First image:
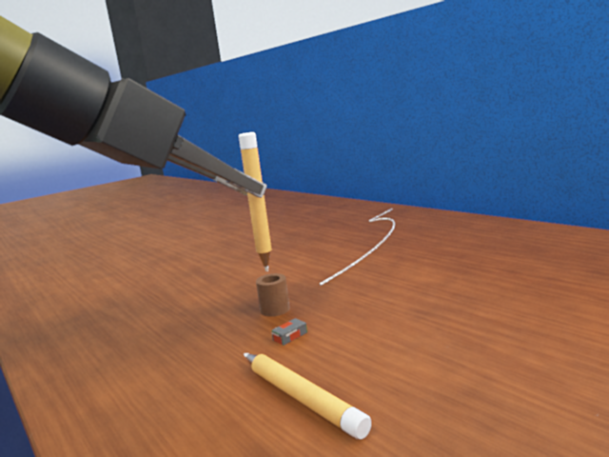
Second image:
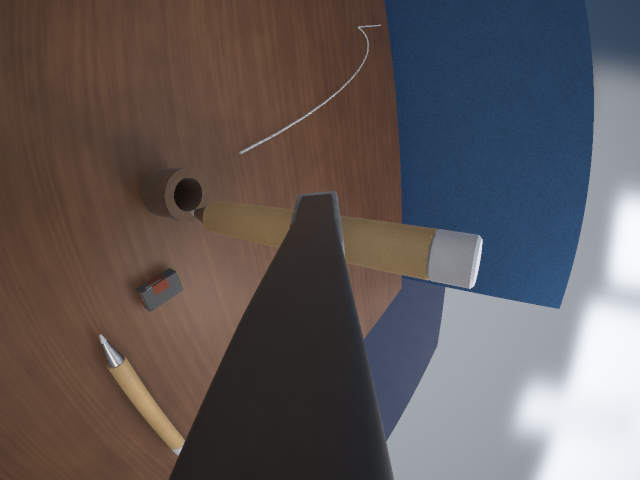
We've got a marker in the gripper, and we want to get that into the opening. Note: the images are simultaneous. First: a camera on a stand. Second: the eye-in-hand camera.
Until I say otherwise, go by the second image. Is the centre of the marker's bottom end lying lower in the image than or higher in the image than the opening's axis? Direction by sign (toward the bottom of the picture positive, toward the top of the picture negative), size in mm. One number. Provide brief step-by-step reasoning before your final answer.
Leading end at [191, 212], opening at [188, 194]
Gap along the axis ≈ 13.8 mm
Pushed straight in, it lands at [180, 210]
Its miss has a component of 16.7 px toward the bottom of the picture
Scale that way ≈ 1.62 px/mm
Offset = 16.7 / 1.62 = 10.3 mm
Answer: 10.3
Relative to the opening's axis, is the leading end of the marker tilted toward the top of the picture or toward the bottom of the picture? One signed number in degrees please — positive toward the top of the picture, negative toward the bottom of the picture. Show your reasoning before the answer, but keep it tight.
Leading end at [191, 212]
50 mm back along its center line: [248, 222]
If it were straight, that would be at [248, 222]
The difference has a component of 0.0 px toward the top of the picture
At about 2.16 px/mm, that's 0.0 / 2.16 = 0.0 mm
Its rear end leans asin(0.0 / 50) = 0° that way
Answer: 0
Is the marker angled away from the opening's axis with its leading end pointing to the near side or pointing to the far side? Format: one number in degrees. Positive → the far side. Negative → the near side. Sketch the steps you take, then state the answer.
If it were straight, the marker would be seen about 32° from end-on
It's seen about 32° from end-on
Its rear end leans 32 - 32 = 0°
Answer: 0
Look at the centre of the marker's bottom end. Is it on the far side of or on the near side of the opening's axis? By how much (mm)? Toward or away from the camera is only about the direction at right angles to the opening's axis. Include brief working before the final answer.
The second image: leading end at [191, 212], opening at [188, 194]
The first image: leading end at [266, 271], opening at [270, 279]
Let g be the gap along the axis, d the offset away from the second image's camera, and s the offset downward in the second image
s ≈ 10.3 mm
In the second image it looks 3.1 mm out along the axis: 0.52 g + 0.85 d - 0.04 s = 3.1
In the first image it looks 9.0 mm out along the axis: 0.93 g + 0.04 d - 0.36 s = 9.0
Solving: g = 13.9 mm, d = -4.3 mm
Answer: near side, 4.3 mm
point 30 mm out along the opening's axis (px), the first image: [267, 253]
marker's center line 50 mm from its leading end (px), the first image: [260, 227]
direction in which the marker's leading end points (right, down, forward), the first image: [0.12, 0.96, 0.26]
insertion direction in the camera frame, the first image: [0.12, 0.96, 0.26]
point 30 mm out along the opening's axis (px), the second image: [216, 197]
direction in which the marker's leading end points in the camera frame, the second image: [-0.81, -0.14, 0.57]
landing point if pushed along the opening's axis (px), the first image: [268, 282]
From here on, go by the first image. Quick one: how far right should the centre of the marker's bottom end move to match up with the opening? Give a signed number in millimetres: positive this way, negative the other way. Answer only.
3.0
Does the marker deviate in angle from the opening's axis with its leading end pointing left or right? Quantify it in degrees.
0°
